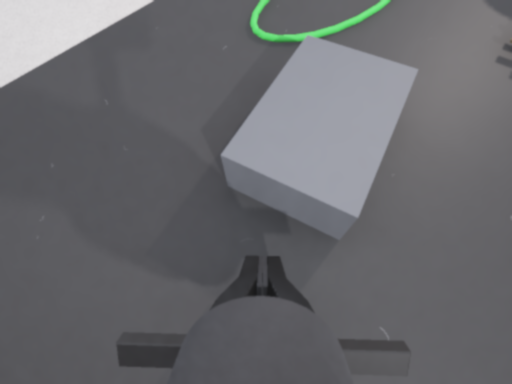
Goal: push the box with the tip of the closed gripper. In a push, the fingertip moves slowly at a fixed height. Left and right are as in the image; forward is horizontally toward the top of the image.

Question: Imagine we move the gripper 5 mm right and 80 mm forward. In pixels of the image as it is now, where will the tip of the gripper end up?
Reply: [268, 153]

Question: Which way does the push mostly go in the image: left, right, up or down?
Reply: up

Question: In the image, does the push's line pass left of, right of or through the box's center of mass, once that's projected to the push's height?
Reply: Left of it

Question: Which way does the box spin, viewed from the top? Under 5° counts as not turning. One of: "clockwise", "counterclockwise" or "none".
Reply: clockwise
